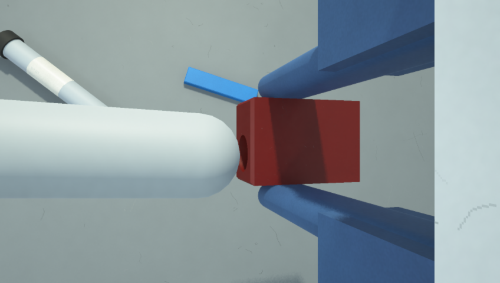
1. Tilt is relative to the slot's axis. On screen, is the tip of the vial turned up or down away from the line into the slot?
down

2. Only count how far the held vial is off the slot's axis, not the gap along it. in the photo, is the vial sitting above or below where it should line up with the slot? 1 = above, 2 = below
2

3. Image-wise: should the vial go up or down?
Up

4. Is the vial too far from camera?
No

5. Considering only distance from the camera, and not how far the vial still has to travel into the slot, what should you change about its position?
Move it farther from the camera

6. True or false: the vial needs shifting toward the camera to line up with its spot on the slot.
False
